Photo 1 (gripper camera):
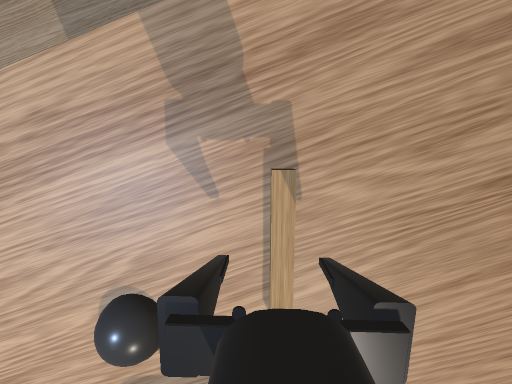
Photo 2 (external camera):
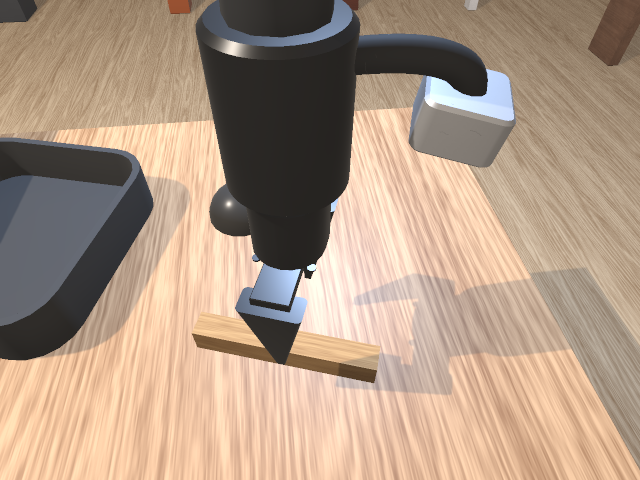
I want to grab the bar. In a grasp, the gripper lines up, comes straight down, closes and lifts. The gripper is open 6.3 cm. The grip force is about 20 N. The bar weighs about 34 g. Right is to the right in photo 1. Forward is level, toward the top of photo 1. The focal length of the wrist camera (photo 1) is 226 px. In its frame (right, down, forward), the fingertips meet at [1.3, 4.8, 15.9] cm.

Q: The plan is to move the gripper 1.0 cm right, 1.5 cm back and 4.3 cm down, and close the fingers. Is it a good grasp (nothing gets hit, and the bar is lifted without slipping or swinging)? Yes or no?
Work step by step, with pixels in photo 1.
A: Open fingertips: [247, 253] and [316, 255]
Their height above the table: 0.3 cm
Way in: clear.
The fingers overlap it by 1.9 cm from their tips.
Width at the pads: 1.8 cm
Once gripped, the pads press on it head-on.
Weight: about 34 g
Center of mass: [281, 249], 0.8 cm horizontally from the middle of where it's gripped
The pads can hold that.
Answer: Yes

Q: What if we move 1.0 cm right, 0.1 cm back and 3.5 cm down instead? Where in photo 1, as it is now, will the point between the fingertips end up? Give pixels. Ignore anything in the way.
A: [283, 242]

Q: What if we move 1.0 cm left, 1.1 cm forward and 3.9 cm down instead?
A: [260, 227]
